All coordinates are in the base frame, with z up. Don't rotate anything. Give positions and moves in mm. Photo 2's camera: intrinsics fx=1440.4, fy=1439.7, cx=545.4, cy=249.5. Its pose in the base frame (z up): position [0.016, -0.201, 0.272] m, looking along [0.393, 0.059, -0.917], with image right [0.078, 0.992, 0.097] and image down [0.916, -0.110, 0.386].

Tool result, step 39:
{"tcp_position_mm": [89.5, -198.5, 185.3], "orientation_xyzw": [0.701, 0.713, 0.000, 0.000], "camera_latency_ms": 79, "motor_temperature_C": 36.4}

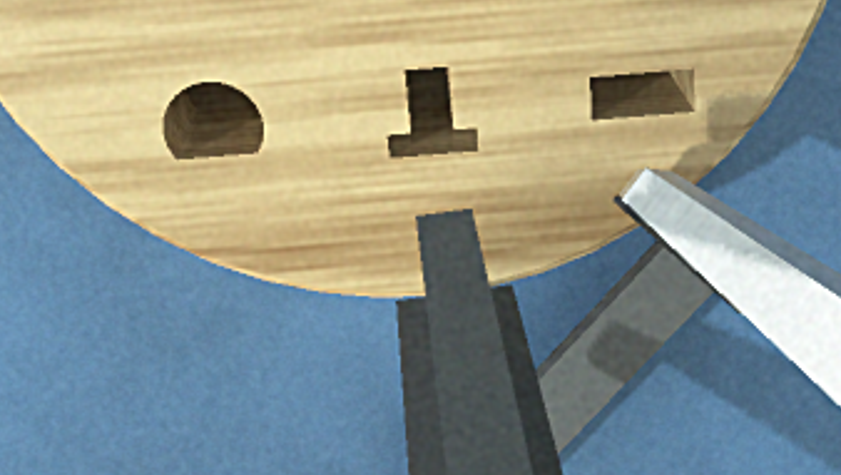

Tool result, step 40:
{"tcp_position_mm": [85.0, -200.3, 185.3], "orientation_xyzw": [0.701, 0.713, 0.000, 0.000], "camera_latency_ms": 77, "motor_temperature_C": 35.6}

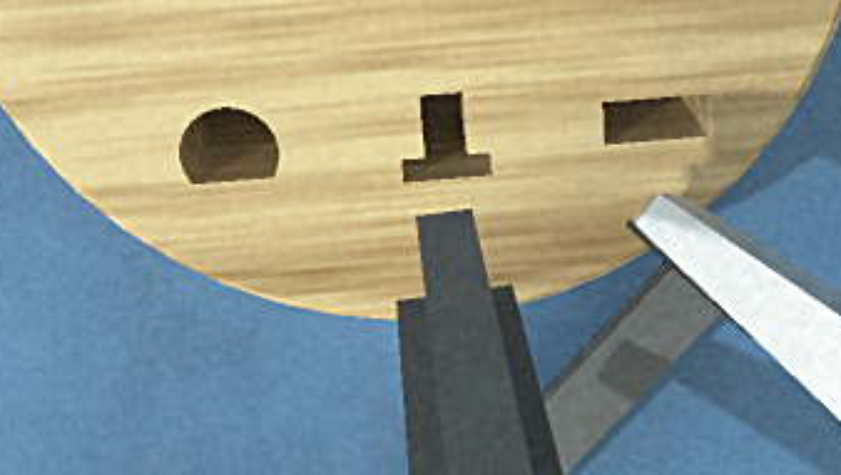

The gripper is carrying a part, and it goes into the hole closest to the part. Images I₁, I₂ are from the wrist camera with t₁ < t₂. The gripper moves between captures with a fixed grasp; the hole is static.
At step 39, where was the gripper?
[89.5, -198.5, 185.3]
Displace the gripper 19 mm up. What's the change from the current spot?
[0.0, 0.0, 19.0]
